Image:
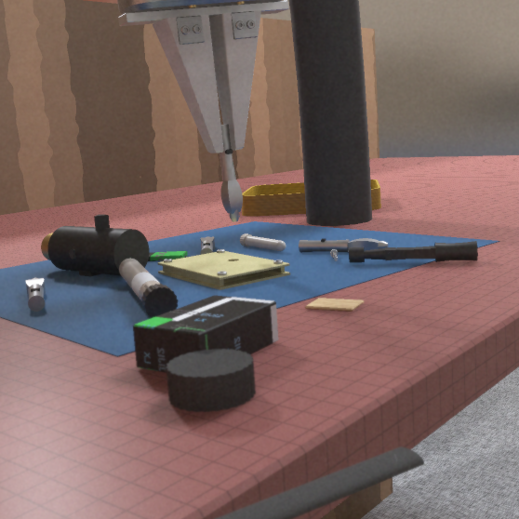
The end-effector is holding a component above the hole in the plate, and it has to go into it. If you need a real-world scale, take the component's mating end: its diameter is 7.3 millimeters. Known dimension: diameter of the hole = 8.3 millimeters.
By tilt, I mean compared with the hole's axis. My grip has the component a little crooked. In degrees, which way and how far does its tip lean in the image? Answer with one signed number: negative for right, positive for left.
-4°

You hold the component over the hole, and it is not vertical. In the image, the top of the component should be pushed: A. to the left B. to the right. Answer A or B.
B

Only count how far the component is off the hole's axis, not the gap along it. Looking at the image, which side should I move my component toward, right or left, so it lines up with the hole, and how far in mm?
Left, 3.4 mm
